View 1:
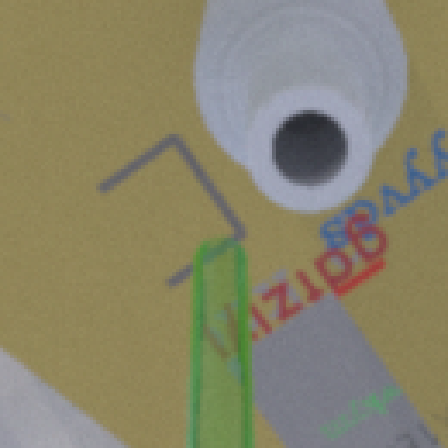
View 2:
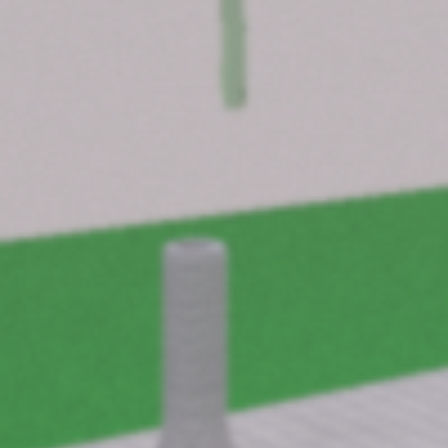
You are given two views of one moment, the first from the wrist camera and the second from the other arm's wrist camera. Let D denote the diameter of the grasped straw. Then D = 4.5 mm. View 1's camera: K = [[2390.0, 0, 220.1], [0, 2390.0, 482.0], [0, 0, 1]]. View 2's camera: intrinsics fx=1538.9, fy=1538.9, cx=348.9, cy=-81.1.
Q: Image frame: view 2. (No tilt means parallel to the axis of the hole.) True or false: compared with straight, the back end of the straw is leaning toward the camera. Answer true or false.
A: false

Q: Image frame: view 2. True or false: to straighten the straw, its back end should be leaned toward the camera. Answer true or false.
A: true

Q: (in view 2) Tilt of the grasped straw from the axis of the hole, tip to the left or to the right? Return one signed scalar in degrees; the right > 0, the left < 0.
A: 0.7

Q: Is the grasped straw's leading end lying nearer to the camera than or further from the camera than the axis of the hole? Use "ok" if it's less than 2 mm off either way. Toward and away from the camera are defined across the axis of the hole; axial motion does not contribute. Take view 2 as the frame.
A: Further

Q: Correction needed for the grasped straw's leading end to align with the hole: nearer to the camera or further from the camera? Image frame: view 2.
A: Nearer

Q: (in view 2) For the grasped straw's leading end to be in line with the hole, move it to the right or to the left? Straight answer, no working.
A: Left

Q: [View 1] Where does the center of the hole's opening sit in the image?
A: (309, 149)

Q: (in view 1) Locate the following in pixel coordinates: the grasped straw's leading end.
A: (220, 262)

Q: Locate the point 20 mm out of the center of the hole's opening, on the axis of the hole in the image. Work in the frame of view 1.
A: (314, 189)

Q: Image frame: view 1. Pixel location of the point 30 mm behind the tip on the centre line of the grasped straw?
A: (220, 402)

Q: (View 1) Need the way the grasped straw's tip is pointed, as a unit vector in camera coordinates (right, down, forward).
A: [0.00, -0.40, 0.92]

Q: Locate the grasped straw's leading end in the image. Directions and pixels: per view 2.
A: (235, 108)

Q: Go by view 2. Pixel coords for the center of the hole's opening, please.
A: (194, 245)

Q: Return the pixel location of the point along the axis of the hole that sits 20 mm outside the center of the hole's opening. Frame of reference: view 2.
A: (193, 136)

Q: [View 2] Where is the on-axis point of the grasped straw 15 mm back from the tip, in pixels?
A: (233, 28)

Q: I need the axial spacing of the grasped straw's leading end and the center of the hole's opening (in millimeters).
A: 24 mm

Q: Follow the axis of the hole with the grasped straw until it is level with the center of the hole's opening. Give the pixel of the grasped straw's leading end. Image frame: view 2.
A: (236, 239)

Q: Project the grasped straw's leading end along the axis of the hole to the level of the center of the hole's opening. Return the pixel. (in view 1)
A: (224, 205)

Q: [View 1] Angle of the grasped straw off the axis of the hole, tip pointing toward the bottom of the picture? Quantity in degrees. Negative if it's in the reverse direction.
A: -6.4
